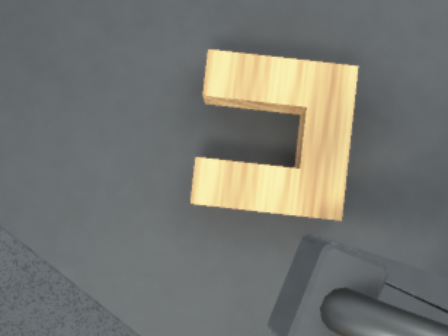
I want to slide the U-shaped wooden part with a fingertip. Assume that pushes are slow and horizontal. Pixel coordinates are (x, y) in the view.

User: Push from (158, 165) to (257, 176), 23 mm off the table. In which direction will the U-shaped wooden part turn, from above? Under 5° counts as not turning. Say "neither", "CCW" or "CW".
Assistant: CCW
